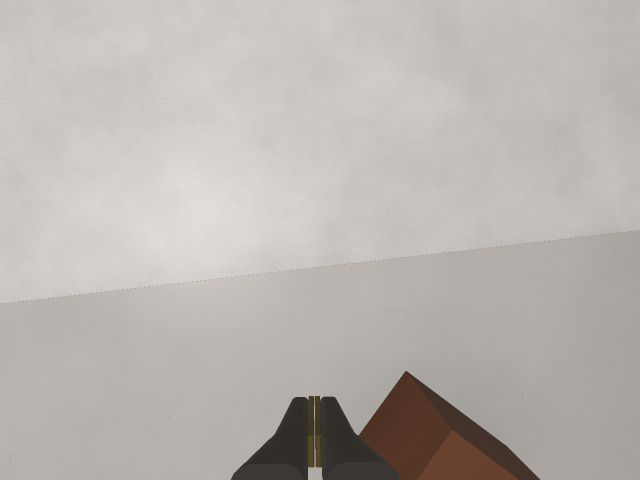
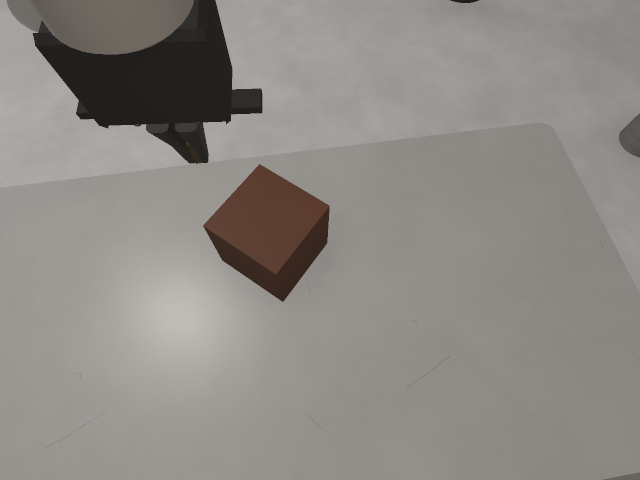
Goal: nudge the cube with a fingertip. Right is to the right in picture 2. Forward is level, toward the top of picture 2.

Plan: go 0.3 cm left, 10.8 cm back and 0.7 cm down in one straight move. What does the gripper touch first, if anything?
Nothing
